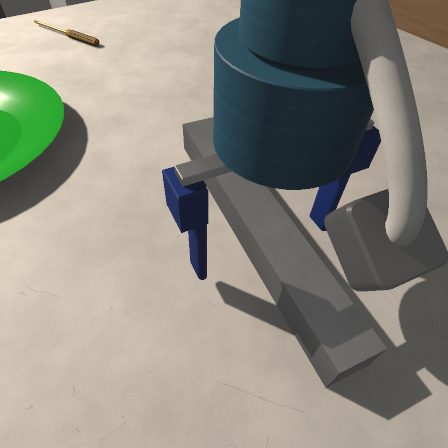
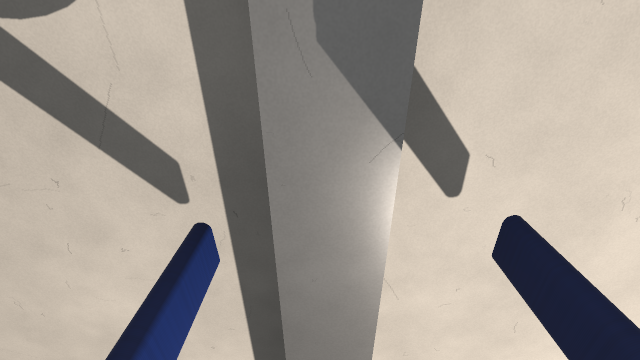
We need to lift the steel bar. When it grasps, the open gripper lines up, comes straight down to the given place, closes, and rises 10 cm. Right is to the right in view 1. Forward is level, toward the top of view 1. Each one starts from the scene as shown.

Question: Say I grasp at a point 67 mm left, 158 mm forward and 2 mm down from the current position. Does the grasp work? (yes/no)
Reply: no

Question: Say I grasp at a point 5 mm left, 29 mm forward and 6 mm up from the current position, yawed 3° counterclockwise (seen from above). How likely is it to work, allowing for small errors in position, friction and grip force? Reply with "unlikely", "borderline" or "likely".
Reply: borderline

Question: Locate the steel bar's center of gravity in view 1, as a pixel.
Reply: [256, 220]
